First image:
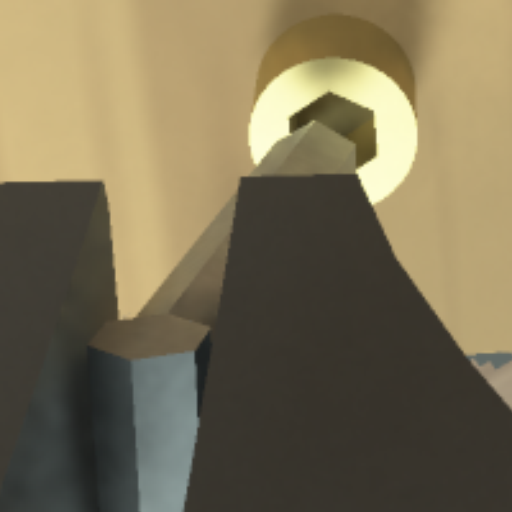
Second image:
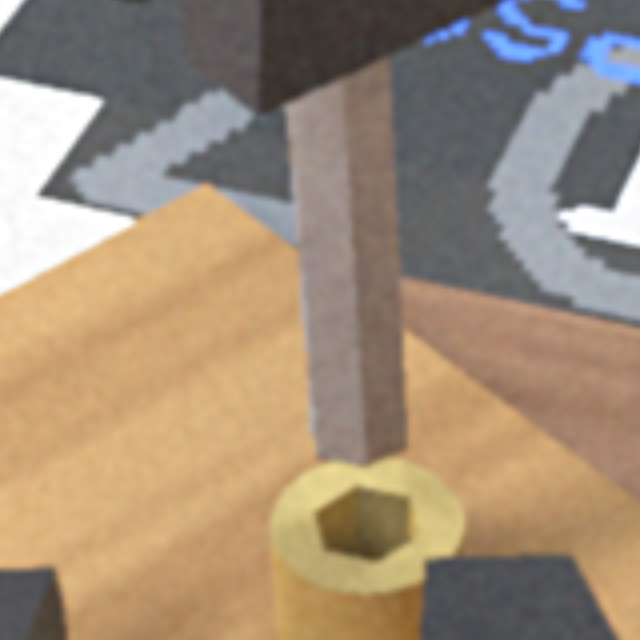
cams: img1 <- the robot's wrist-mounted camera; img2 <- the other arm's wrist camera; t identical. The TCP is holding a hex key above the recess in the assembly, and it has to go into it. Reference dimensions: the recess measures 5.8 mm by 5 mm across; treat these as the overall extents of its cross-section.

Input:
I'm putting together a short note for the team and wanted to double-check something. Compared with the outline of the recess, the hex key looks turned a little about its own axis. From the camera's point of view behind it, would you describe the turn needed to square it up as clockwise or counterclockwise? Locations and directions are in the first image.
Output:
Counterclockwise
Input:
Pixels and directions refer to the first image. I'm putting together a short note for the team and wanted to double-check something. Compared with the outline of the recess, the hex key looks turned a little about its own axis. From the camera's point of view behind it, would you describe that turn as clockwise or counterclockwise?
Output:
Clockwise
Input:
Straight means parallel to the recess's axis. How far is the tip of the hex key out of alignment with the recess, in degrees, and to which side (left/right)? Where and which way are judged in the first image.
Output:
10.9 degrees, right
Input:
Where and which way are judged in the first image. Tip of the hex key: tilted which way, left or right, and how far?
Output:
10.9° to the right
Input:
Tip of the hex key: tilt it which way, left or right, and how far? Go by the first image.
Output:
10.9° to the left
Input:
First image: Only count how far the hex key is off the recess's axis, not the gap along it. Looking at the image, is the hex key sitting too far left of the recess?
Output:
Yes
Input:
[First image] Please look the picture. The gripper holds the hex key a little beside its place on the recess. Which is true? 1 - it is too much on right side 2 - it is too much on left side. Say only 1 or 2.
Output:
2
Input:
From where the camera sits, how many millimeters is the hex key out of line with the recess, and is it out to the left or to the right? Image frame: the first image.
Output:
0.8 mm, to the left
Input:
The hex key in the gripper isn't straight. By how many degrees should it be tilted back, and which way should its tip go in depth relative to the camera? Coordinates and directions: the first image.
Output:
5.6°, tip toward the camera
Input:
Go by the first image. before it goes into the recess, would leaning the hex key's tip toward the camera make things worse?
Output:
no
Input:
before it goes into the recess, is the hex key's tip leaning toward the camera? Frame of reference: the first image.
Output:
no
